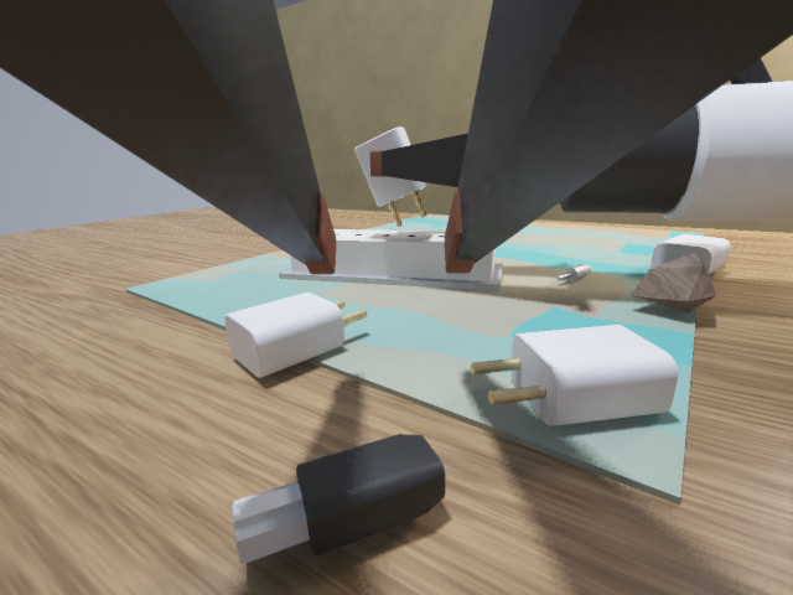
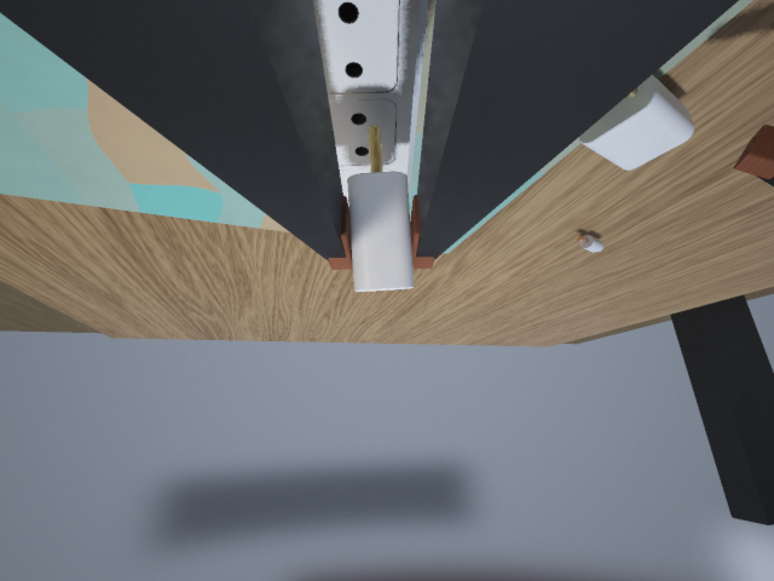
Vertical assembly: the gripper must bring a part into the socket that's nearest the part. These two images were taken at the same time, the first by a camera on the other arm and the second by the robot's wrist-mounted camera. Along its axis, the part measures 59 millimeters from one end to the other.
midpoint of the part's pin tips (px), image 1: (412, 221)
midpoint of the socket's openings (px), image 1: (399, 235)
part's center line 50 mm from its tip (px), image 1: (384, 152)
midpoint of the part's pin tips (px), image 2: (374, 137)
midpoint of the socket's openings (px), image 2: (360, 136)
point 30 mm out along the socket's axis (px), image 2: (361, 195)
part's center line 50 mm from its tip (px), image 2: (382, 265)
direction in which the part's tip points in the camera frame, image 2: [-0.06, -1.00, -0.03]
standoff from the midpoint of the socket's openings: 11.3 mm
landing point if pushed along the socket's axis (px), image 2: (373, 114)
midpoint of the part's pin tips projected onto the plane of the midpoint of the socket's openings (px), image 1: (412, 237)

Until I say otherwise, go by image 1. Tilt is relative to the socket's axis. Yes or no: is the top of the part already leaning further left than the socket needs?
yes

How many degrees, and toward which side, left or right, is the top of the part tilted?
20.8 degrees, left

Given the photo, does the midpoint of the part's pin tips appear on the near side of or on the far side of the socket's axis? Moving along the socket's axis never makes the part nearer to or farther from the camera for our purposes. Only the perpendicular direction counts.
near side

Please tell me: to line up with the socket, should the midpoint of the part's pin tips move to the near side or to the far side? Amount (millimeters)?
far side, 9.0 mm

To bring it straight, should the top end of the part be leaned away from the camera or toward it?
Lean it 4.0 degrees toward the camera.

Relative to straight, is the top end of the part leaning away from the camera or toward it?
It leans 4.0 degrees away from the camera.

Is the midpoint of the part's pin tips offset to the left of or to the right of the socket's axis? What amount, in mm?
right, 9.5 mm

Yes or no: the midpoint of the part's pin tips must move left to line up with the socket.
yes

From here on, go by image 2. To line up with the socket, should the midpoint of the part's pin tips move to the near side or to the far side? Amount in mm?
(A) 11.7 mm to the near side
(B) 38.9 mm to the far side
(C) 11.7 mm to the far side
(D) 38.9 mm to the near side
C
